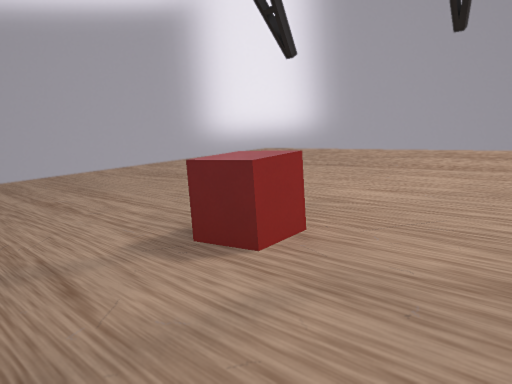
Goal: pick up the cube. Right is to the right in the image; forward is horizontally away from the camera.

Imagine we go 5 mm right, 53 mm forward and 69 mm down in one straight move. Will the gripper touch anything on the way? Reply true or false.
false
